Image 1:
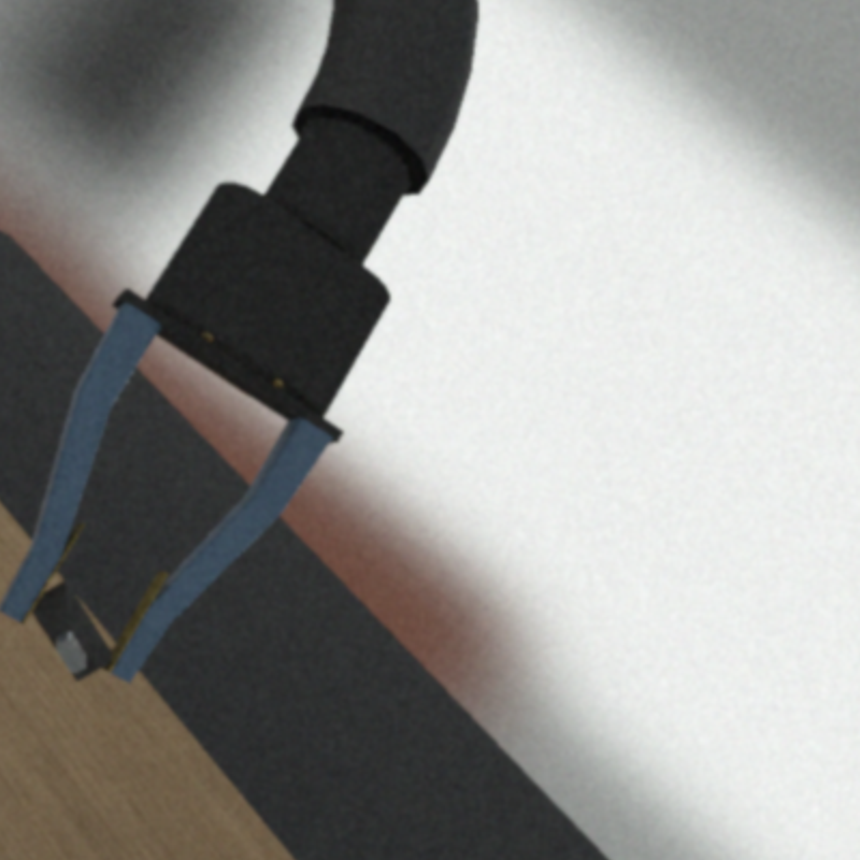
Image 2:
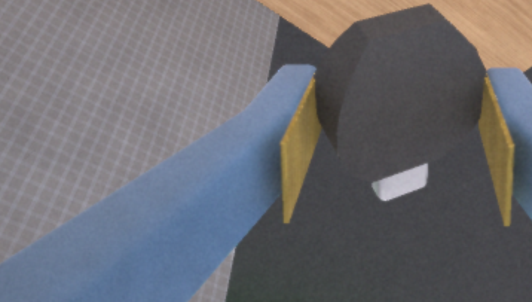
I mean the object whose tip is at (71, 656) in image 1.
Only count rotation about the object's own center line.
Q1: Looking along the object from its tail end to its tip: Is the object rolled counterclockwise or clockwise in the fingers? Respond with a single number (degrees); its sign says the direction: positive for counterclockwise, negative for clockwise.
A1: 27
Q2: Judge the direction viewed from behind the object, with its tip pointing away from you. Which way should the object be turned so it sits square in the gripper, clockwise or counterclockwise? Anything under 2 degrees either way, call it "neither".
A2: clockwise
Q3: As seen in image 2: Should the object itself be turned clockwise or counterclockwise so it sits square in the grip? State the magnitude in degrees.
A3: clockwise, 27 degrees
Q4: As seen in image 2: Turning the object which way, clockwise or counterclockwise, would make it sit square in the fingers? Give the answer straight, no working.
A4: clockwise
